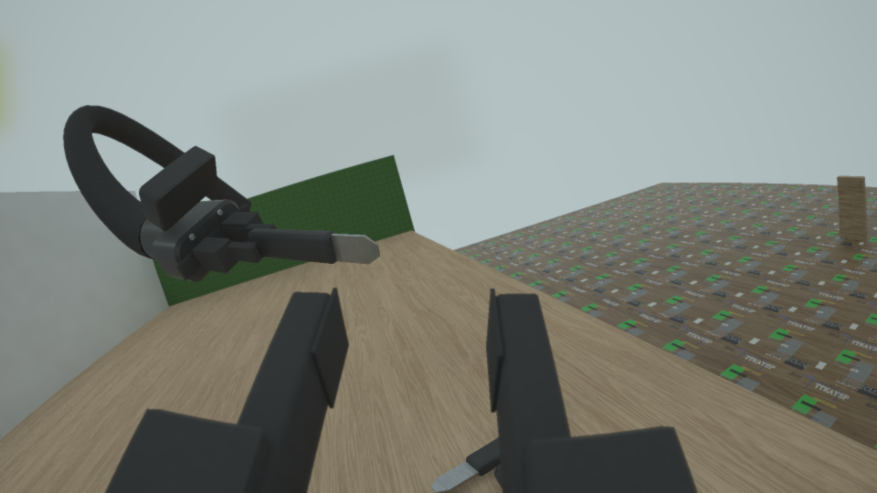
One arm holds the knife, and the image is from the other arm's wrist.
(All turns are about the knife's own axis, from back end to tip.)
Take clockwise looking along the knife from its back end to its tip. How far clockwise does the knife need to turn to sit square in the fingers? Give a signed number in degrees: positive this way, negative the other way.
15
